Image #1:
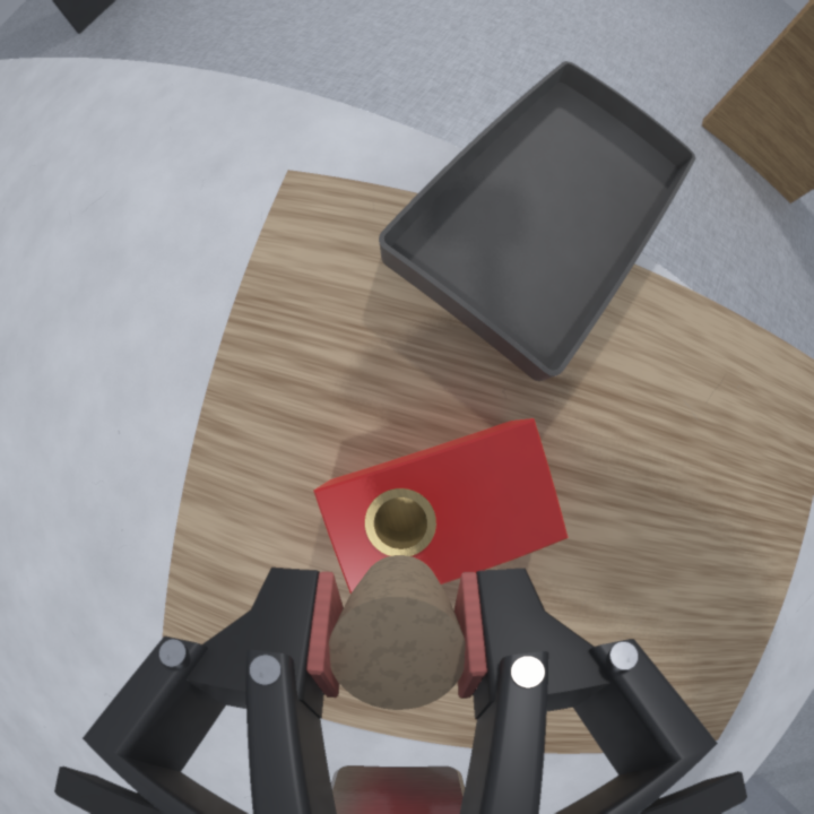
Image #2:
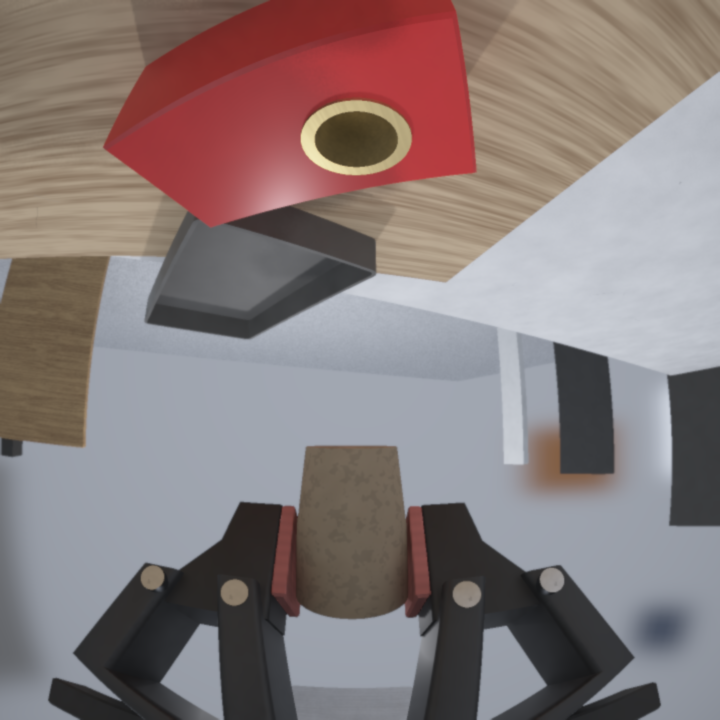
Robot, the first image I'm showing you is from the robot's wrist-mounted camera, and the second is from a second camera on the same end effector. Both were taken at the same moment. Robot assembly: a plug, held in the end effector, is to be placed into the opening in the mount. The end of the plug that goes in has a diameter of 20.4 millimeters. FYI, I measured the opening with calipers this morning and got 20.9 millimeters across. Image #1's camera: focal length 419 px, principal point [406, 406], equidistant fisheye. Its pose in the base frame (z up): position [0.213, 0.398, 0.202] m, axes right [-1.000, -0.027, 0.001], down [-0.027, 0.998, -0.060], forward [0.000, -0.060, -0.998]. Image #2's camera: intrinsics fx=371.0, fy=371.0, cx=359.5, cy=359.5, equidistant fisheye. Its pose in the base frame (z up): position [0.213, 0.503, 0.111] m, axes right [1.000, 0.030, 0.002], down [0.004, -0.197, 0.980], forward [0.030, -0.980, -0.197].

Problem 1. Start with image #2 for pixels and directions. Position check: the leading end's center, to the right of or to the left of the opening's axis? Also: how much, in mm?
left, 1 mm
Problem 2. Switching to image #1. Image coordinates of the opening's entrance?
[400, 523]
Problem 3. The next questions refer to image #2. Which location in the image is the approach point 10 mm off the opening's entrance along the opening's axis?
[356, 170]
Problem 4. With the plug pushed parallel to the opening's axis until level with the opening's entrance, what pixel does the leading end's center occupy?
[352, 142]
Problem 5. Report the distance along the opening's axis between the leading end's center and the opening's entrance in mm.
72 mm
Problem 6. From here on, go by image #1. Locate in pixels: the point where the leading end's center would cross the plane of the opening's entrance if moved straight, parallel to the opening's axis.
[402, 522]
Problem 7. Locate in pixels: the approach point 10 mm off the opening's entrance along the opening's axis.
[400, 529]
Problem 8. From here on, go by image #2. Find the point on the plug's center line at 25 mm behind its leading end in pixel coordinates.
[351, 573]
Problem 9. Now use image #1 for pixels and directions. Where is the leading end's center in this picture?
[399, 590]
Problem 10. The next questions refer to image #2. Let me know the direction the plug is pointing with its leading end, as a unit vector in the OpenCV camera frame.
[0.00, -0.98, 0.20]
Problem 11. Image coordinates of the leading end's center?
[351, 446]
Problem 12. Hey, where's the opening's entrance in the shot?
[356, 141]
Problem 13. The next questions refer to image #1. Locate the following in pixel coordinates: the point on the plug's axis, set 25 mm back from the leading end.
[397, 644]
